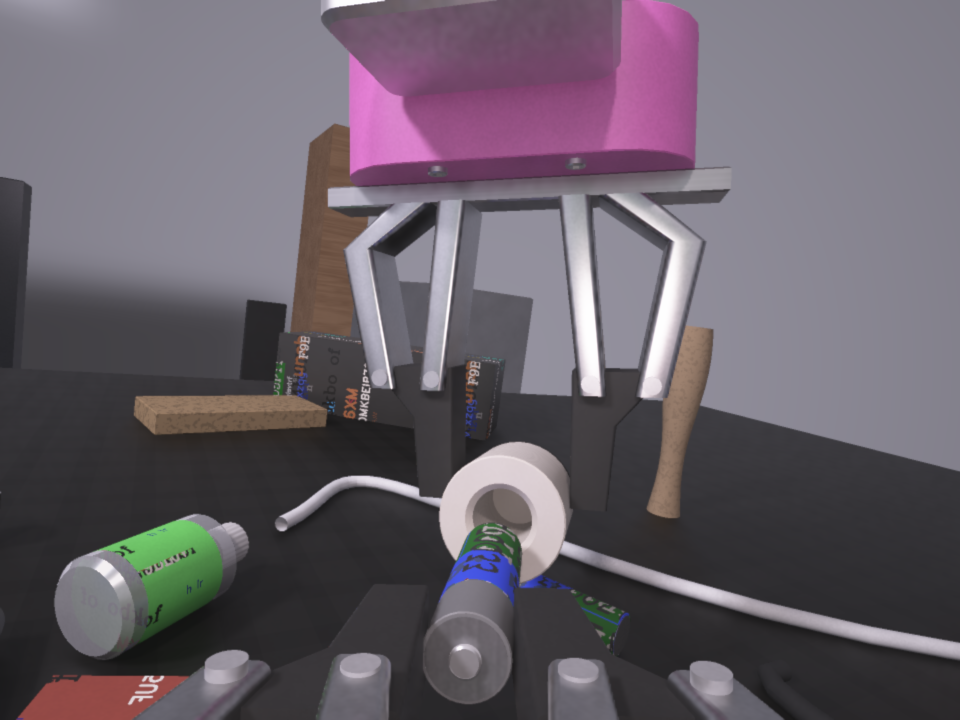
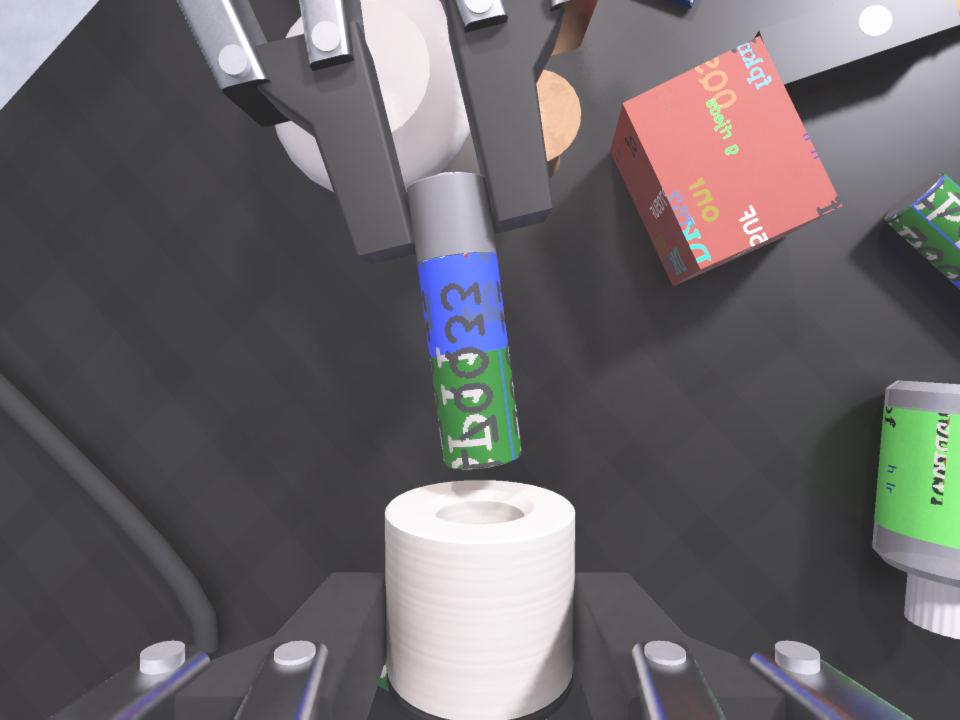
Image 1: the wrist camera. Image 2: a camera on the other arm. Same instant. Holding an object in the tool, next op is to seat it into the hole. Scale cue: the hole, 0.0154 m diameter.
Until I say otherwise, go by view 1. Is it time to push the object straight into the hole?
No. Swing the object's tail end 7 deg left, pivoting on its tip. Move the object 0.7 mm right and 5.8 mm toward the top of the picture. Then push it straight in.
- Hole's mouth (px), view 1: (500, 520)
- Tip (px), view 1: (492, 551)
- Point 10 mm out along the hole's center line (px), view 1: (492, 531)
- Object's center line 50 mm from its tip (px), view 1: (465, 659)
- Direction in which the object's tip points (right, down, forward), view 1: [0.10, 0.00, 0.99]
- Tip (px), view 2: (483, 459)
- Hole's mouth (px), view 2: (479, 505)
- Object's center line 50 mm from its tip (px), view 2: (446, 183)
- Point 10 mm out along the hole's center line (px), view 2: (479, 448)
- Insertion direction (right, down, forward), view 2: [0.00, 1.00, 0.07]
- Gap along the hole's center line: 6.6 mm
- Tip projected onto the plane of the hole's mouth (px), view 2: (483, 495)
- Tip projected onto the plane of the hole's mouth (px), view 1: (498, 543)

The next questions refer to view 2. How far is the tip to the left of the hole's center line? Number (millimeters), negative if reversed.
-0.6
